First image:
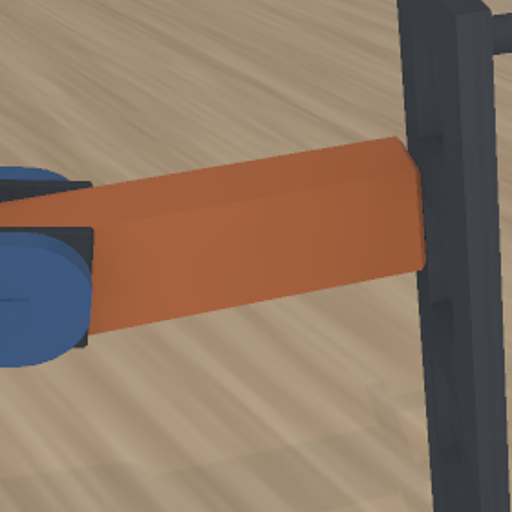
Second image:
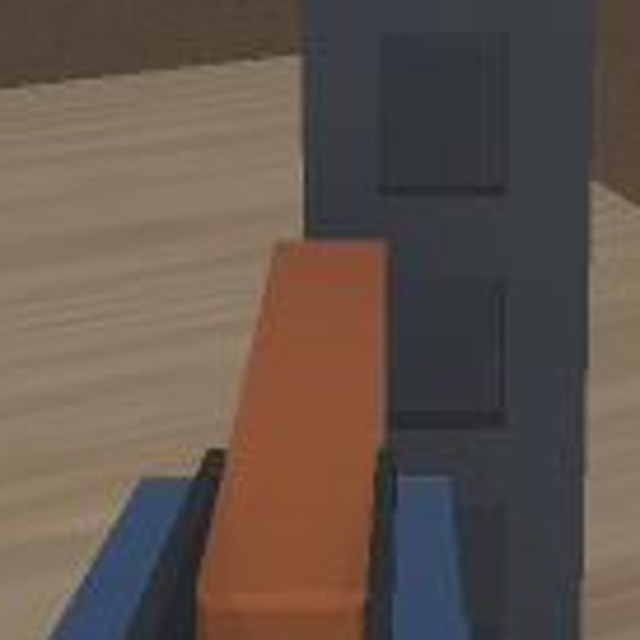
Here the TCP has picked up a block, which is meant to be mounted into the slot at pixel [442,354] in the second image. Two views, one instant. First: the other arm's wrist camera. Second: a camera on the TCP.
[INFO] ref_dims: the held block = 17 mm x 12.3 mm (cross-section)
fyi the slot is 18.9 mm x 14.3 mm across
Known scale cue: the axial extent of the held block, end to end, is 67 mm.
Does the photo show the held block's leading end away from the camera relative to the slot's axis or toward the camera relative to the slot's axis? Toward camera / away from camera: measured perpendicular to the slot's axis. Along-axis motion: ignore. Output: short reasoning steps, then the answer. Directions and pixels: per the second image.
The second image: tip at [331, 308], slot at [442, 354]
The first image: tip at [414, 201], slot at [439, 274]
Let g be the gap along the axis, d the offset away from the second image's camera, and s the offset to the right in the second image
s ≈ -12.9 mm
In the second image it looks -5.5 mm out along the axis: 0.44 g + 0.9 d + 0.07 s = -5.5
In the first image it looks 1.6 mm out along the axis: 0.98 g + 0.11 d - 0.16 s = 1.6
Solving: g = 0.1 mm, d = -5.2 mm
So: toward

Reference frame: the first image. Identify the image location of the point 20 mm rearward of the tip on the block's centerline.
[284, 224]

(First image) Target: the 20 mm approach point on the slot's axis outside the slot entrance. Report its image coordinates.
[303, 301]

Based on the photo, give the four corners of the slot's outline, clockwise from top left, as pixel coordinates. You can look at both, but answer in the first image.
[422, 195], [449, 243], [455, 356], [430, 303]

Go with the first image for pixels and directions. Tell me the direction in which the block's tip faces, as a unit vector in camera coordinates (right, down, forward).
[0.96, -0.16, 0.24]

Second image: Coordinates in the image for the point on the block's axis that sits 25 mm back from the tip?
[318, 416]

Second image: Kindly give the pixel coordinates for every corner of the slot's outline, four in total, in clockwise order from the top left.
[379, 277], [505, 276], [503, 429], [380, 430]

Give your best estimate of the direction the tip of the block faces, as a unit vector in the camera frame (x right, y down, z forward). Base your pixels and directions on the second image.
[0.01, -0.20, 0.98]

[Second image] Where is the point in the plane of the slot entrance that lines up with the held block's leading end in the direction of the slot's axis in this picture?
[331, 308]

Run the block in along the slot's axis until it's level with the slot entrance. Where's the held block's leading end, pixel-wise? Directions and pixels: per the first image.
[415, 201]
